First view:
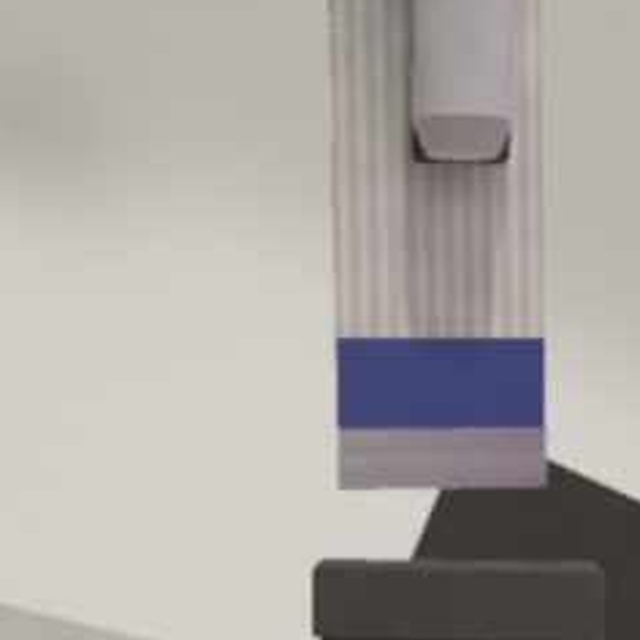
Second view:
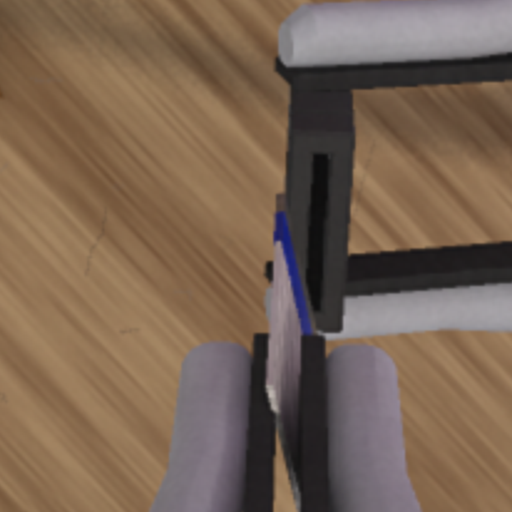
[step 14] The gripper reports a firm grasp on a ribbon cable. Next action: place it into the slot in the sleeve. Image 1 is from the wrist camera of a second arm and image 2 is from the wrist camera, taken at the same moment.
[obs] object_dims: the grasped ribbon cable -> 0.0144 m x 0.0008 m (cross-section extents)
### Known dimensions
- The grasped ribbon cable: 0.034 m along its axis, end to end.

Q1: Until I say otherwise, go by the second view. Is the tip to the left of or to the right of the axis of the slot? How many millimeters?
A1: 1.7 mm left

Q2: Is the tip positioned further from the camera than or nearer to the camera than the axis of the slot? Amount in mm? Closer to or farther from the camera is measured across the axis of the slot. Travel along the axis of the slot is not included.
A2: 1.0 mm further

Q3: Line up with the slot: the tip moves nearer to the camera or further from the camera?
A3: nearer

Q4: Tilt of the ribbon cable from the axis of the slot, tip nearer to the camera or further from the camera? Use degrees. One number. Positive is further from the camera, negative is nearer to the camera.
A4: -2

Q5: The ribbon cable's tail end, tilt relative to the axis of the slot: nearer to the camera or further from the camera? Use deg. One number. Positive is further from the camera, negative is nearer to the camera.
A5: 2

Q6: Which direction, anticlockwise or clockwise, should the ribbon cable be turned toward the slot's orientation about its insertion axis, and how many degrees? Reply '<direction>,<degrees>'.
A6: clockwise,15

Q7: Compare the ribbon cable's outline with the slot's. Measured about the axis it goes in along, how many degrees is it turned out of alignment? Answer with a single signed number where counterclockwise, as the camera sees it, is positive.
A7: +15 degrees

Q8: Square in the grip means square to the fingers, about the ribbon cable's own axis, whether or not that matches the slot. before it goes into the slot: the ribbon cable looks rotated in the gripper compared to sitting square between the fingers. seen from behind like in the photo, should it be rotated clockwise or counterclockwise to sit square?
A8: clockwise

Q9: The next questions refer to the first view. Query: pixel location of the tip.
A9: (443, 488)

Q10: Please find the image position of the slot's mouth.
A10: (458, 562)

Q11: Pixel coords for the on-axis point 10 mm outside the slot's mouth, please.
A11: (461, 411)

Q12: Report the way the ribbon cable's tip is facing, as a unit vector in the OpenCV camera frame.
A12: [0.02, 0.99, 0.11]

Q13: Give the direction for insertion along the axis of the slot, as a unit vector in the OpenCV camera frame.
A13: [-0.02, 0.99, 0.12]

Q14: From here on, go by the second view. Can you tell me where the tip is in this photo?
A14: (298, 267)

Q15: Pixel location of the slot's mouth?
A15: (316, 235)

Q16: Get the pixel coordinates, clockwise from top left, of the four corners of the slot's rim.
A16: (313, 155), (330, 155), (320, 313), (303, 312)

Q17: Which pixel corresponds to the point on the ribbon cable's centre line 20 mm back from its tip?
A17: (294, 378)

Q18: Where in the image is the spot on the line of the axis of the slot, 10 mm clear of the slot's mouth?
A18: (317, 280)

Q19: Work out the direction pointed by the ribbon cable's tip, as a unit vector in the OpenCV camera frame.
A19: [0.05, -0.43, 0.90]

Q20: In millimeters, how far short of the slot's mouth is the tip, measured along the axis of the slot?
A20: 4.9 mm

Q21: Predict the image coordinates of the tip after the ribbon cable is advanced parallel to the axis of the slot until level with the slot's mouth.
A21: (298, 246)

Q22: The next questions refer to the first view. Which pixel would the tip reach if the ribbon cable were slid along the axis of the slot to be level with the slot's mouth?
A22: (442, 560)
